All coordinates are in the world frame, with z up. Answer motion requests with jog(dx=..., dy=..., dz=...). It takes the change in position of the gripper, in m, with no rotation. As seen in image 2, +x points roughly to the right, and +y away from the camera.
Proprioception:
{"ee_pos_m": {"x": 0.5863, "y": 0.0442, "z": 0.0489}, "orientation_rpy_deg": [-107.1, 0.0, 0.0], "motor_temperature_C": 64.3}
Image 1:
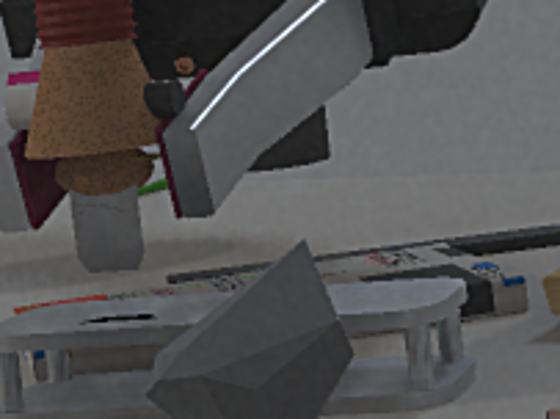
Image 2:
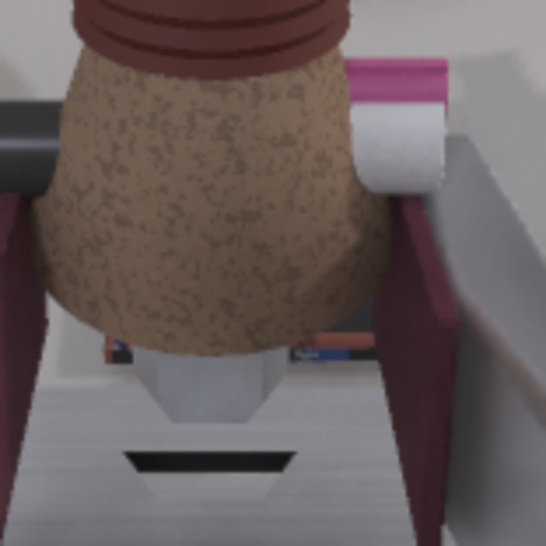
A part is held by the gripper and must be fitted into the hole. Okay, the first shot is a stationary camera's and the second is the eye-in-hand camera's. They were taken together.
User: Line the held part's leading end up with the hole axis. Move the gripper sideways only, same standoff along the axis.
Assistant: jog(dx=0.0000, dy=0.0000, dz=0.0000)
